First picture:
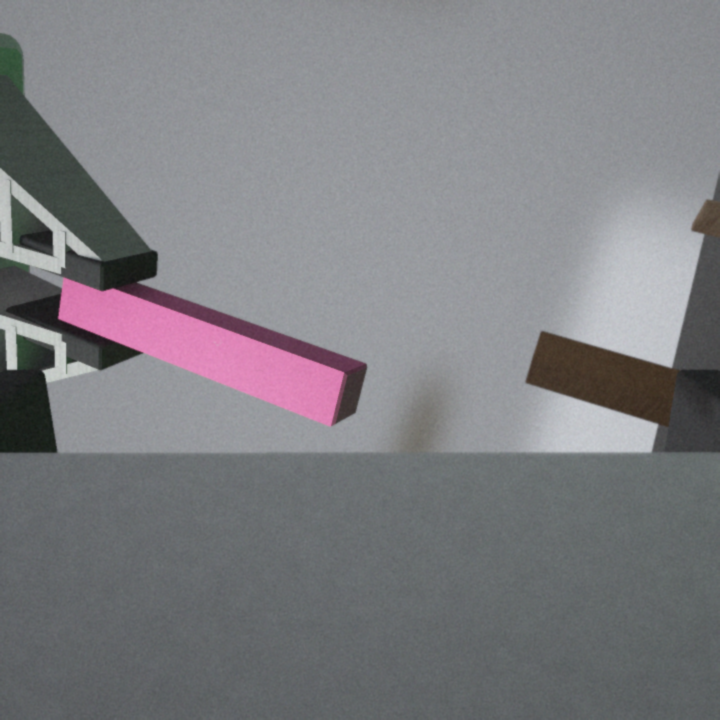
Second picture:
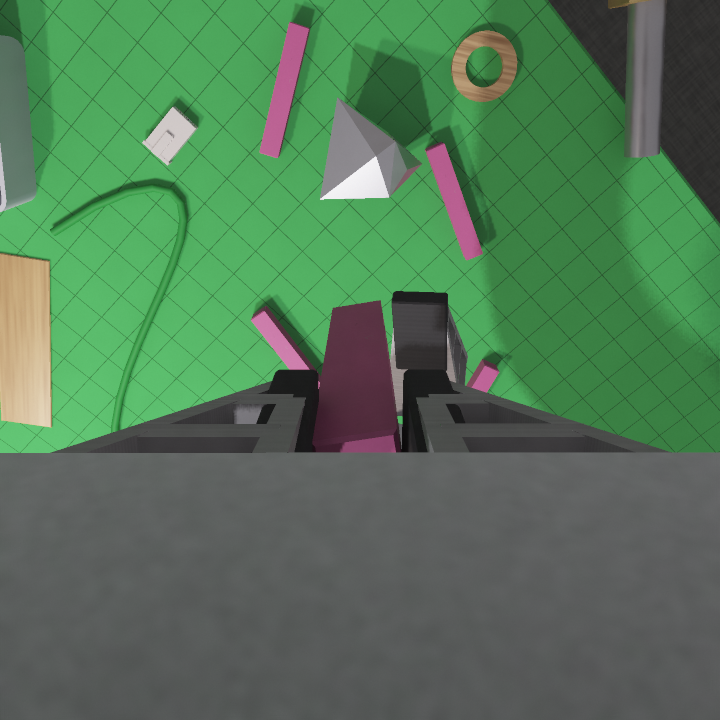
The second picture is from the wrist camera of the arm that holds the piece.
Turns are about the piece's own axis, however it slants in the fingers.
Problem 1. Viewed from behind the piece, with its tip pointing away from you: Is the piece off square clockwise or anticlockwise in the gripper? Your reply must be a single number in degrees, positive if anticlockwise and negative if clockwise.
9
